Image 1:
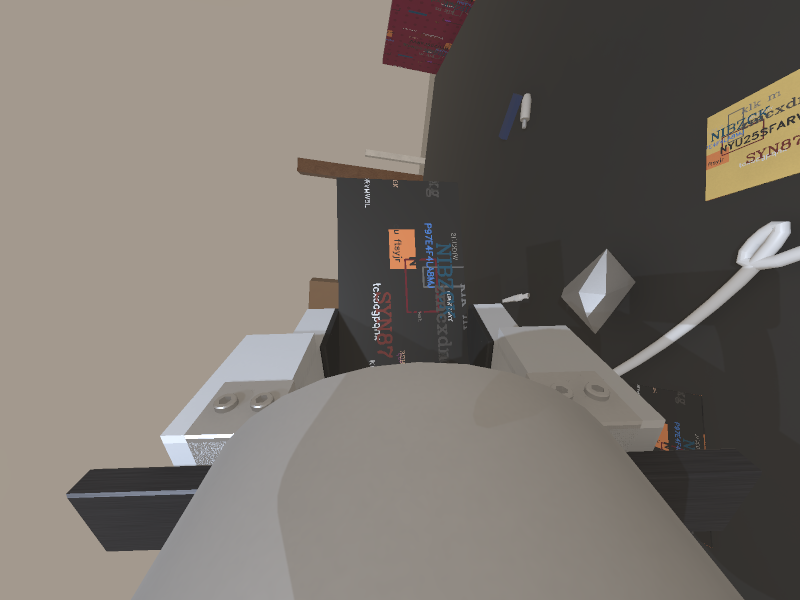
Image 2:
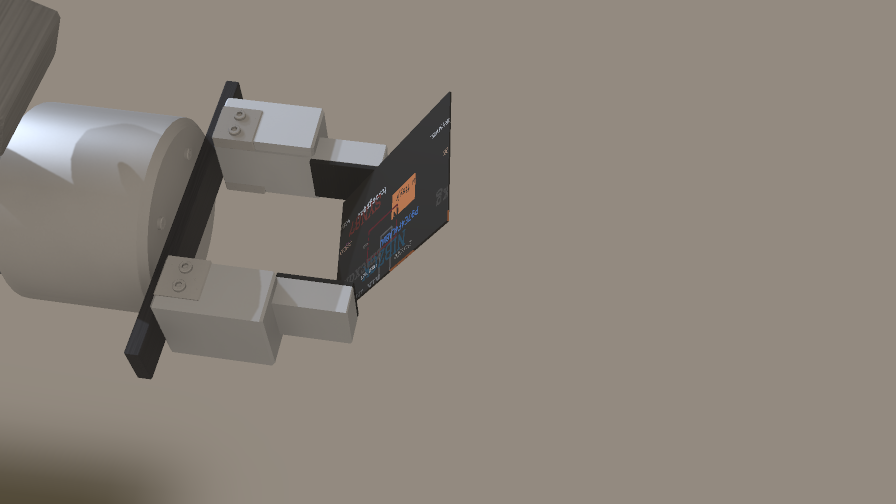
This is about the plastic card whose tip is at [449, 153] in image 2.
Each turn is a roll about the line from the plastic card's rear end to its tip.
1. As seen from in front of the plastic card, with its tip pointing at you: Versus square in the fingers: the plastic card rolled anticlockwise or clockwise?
Anticlockwise
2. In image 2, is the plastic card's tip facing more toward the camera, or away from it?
Toward
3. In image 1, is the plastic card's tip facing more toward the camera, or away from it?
Away
